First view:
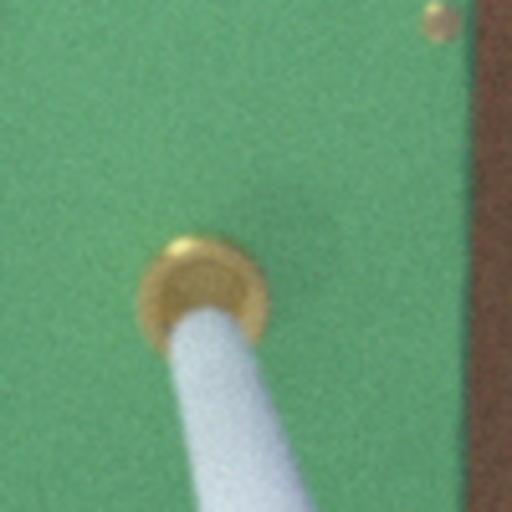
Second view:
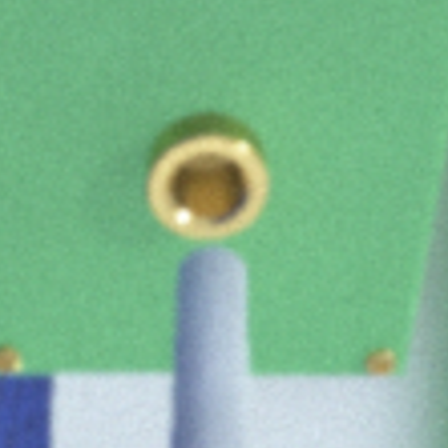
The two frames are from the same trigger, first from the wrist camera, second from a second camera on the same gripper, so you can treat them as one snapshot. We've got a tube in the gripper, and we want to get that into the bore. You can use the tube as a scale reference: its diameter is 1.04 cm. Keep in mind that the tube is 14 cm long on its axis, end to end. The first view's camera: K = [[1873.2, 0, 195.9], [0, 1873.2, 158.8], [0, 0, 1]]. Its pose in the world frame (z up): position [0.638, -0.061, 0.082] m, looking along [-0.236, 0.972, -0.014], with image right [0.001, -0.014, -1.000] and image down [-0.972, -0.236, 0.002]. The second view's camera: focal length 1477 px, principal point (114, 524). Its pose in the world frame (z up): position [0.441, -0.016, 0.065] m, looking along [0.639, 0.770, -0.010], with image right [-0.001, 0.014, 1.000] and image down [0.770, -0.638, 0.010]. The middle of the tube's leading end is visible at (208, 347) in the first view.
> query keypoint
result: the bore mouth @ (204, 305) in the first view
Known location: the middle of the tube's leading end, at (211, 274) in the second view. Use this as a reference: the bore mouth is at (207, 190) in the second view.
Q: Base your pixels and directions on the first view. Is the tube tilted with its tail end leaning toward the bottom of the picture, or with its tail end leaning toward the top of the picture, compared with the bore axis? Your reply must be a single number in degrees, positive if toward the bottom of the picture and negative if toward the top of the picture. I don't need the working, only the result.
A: -1

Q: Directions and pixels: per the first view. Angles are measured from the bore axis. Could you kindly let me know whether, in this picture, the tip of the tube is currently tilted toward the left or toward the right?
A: The tip is tilted toward the left.

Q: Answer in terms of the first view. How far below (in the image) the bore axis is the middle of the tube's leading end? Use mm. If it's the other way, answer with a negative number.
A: +0.7

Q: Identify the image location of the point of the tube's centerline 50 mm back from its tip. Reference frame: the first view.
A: (236, 442)

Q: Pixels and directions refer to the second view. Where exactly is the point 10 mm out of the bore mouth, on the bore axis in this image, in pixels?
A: (209, 225)

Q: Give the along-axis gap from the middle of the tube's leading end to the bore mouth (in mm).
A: 24.1 mm

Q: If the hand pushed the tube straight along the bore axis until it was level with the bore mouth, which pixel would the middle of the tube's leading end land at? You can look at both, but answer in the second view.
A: (206, 186)

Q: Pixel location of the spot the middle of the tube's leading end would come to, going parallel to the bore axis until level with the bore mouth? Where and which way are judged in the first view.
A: (205, 310)
